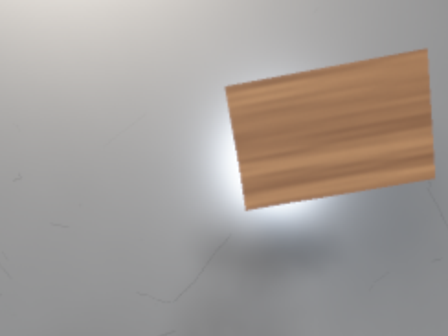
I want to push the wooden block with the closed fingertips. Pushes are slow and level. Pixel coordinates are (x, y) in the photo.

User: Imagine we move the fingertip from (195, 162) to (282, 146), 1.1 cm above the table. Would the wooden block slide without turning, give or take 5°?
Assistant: Yes
